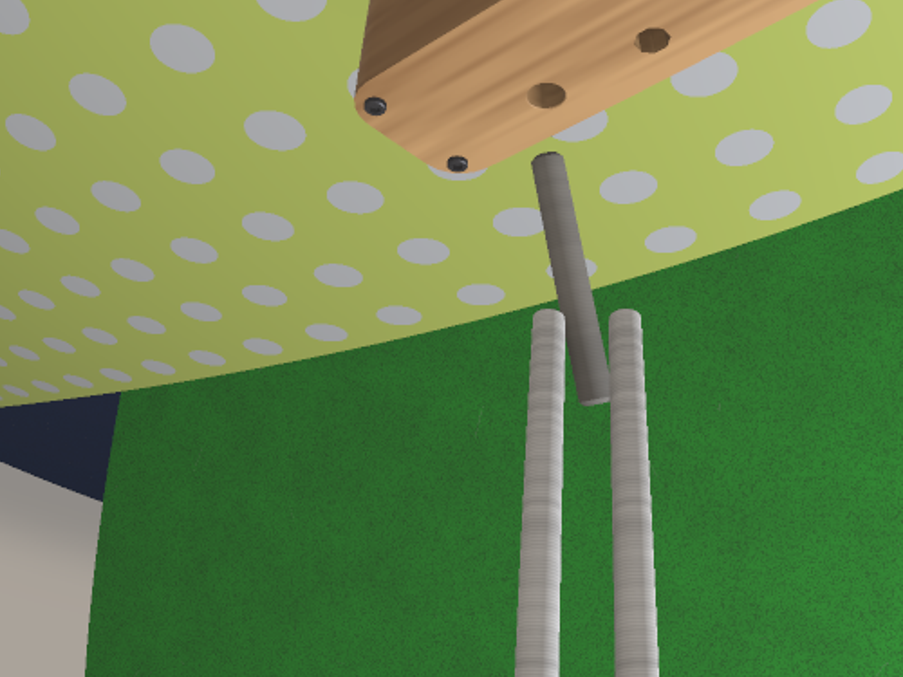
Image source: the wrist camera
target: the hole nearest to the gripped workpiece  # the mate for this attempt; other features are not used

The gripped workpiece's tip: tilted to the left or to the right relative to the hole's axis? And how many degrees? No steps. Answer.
7 degrees left
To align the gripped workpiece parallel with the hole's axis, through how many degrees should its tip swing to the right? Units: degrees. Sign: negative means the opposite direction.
7
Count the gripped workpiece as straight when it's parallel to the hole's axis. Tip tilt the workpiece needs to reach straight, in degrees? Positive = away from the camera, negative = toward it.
+20°
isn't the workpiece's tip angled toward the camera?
yes
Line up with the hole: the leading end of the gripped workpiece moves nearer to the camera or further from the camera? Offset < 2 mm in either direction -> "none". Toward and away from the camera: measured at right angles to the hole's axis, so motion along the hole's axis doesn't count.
Nearer
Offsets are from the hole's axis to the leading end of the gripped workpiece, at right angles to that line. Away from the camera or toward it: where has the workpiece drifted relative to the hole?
Away from it
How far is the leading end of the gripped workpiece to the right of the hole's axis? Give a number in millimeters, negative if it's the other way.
-0.6
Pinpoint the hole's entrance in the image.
(545, 96)
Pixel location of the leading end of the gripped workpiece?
(546, 155)
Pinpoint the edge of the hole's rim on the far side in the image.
(546, 108)
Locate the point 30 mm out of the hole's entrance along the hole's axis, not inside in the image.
(554, 232)
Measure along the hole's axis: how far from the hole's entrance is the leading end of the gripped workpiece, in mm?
9.0 mm
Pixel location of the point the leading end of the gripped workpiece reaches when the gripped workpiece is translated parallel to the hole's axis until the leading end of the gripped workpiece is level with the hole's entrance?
(544, 118)
